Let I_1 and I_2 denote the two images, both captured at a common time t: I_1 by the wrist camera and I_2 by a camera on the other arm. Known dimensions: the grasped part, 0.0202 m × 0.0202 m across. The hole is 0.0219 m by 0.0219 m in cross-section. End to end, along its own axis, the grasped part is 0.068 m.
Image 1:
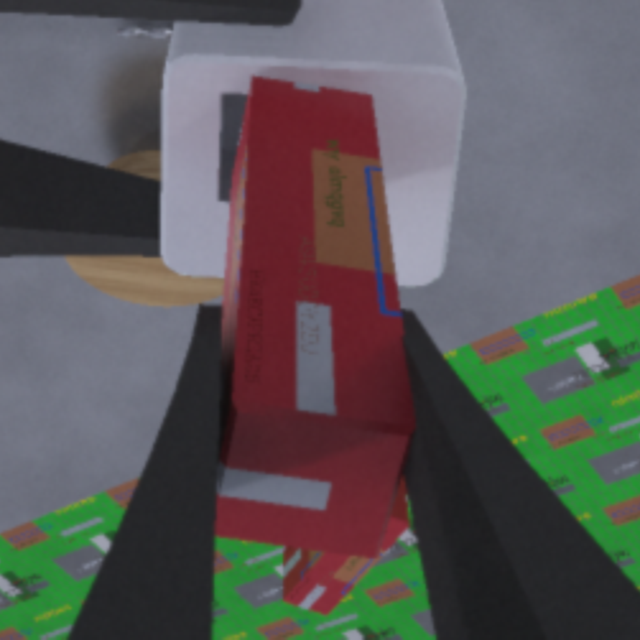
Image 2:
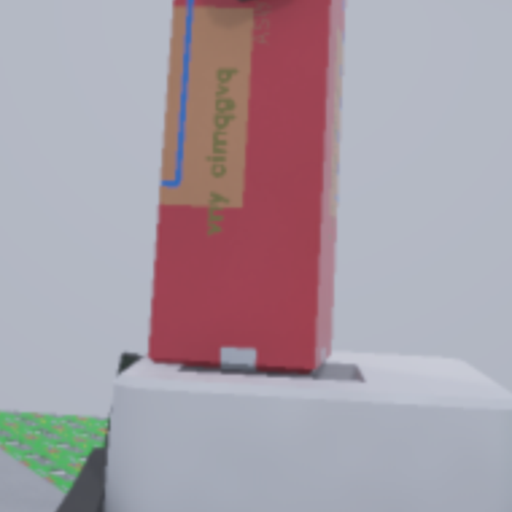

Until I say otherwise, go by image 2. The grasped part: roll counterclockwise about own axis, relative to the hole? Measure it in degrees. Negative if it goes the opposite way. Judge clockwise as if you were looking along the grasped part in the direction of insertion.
-7
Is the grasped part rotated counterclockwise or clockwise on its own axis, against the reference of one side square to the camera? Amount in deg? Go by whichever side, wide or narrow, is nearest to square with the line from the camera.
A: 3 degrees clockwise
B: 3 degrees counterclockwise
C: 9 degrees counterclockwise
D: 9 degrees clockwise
D
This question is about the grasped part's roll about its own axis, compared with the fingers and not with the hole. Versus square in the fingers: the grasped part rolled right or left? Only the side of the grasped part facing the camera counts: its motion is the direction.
left
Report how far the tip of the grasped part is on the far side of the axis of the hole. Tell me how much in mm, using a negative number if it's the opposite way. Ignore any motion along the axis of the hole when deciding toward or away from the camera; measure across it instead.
2.9
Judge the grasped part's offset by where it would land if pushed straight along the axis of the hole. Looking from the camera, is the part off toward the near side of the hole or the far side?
Far side
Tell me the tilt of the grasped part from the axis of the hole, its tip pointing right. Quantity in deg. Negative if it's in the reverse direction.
0
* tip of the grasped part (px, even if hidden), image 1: (301, 133)
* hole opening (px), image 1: (283, 151)
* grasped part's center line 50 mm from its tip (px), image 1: (305, 360)
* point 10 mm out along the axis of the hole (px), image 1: (283, 187)
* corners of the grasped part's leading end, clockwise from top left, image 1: (255, 77), (366, 95), (344, 188), (237, 171)
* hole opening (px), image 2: (273, 367)
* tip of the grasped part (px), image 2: (244, 362)
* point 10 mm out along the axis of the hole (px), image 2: (277, 284)
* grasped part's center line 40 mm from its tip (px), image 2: (261, 51)
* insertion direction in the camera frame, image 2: [-0.05, 0.98, -0.21]
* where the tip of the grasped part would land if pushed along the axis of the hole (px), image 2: (244, 363)
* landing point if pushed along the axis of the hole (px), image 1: (301, 133)
